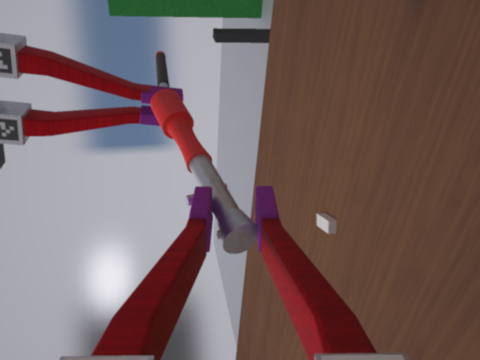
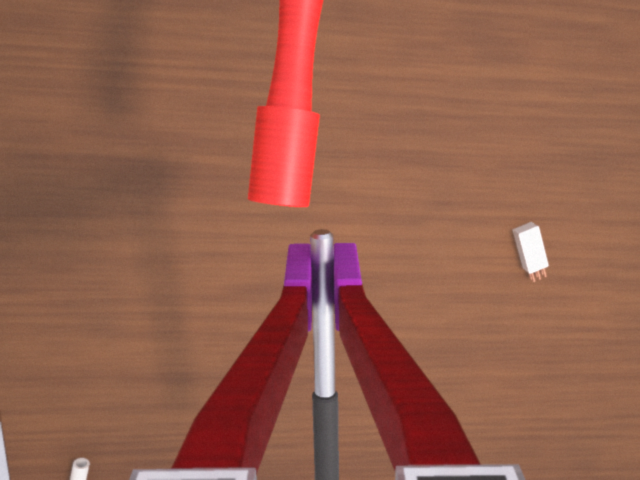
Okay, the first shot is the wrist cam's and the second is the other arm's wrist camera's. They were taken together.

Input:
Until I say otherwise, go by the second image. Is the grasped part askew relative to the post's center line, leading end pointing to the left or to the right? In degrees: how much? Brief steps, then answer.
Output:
Leading end at (278, 203)
30 mm back along its center line: (292, 80)
If it were straight, that would be at (271, 78)
The difference has a component of 19.3 px to the right
At about 4.26 px/mm, that's 19.3 / 4.26 = 4.5 mm
Its back end leans asin(4.5 / 30) = 9° that way, so its leading end points to the left
Answer: left, 9°
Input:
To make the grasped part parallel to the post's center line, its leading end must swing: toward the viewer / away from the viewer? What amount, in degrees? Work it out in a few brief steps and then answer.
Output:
If it were straight, the grasped part would be seen about 72° from end-on
It's seen about 86° from end-on
Its back end leans 86 - 72 = 14° away from the viewer, so its leading end points toward the viewer
Answer: away, 14°
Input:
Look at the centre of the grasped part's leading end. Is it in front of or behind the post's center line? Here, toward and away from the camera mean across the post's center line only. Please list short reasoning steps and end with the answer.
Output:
The second image: leading end at (278, 203), post at (321, 232)
The first image: leading end at (165, 102), post at (166, 115)
Let g be the gap along the axis, d the offset away from the second image's camera, and s the offset to the right in the second image
s ≈ -10.7 mm
In the second image it looks 7.4 mm out along the axis: 0.93 g + 0.36 d + 0.01 s = 7.4
In the first image it looks 0.1 mm across the axis (right is positive): 0.99 d - 0.13 s = 0.1
Solving: g = 8.6 mm, d = -1.3 mm
Answer: in front
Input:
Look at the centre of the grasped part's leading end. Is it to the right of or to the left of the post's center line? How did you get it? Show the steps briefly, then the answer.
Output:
Leading end at (278, 203), post at (321, 232)
Gap along the axis ≈ 8.6 mm
Pushed straight on, it lands at (279, 235)
Its miss has a component of 42.0 px to the left
Scale that way ≈ 3.91 px/mm
Offset = 42.0 / 3.91 = 10.7 mm
Answer: left
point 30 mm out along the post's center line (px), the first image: (168, 139)
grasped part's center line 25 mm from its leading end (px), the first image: (179, 128)
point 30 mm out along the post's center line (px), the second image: (319, 113)
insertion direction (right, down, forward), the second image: [0.02, 0.93, 0.37]
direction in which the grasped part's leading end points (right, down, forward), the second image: [-0.12, 0.99, 0.12]
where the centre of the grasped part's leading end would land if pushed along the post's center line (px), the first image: (164, 96)
